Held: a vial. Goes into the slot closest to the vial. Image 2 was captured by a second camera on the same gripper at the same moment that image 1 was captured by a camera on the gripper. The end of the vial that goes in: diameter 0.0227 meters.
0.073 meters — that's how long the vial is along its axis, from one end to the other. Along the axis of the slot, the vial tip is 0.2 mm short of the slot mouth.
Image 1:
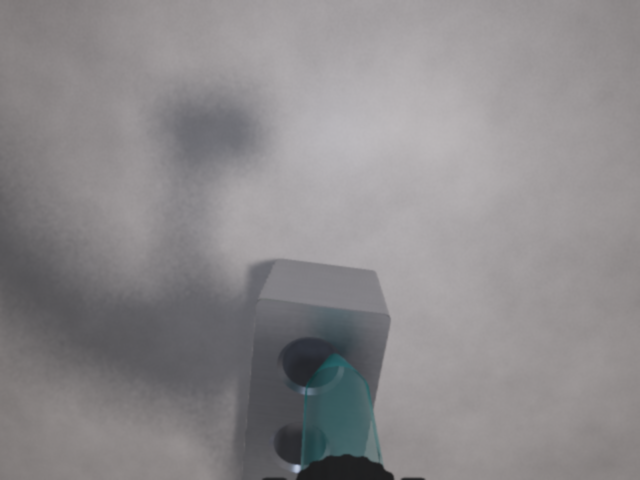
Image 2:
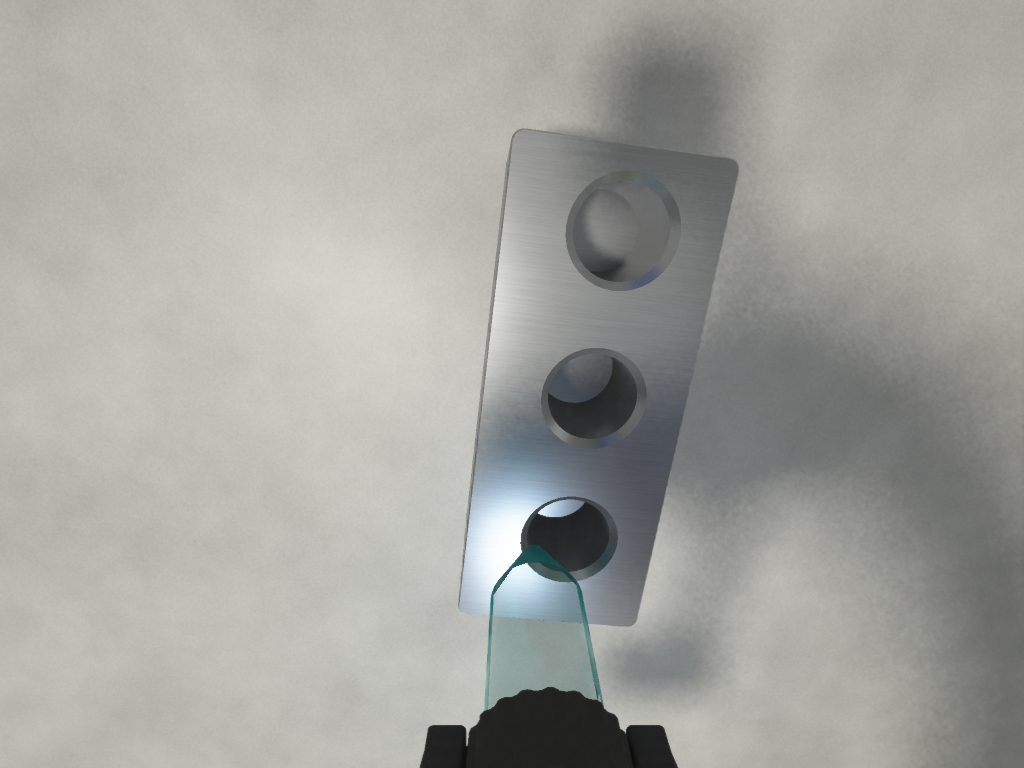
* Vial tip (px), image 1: (335,359)
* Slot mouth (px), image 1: (310,366)
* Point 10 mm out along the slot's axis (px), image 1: (308,382)
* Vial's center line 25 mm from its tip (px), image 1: (337,403)
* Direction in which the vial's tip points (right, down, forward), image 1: [0.00, -0.28, 0.96]
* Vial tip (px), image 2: (533,553)
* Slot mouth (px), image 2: (569,540)
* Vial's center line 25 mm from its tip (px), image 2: (537,615)
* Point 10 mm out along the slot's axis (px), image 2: (574,562)
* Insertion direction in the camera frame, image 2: [-0.03, -0.29, 0.96]
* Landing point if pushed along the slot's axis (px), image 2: (533,552)
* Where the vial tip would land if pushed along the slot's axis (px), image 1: (335,359)
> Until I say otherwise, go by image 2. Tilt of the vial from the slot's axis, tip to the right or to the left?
Right
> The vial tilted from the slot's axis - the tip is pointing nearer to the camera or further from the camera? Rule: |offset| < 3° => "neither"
neither
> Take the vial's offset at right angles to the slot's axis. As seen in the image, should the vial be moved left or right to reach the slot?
Right
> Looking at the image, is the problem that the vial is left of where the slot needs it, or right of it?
It's left of it.
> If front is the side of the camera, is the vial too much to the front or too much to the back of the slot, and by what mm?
Too much to the back, 2.0 mm.
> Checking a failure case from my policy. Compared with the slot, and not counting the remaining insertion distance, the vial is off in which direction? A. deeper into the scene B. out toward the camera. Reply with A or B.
A
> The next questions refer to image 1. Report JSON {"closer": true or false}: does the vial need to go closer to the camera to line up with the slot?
{"closer": false}
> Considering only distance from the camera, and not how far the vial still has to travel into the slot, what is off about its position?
It is too close to the camera
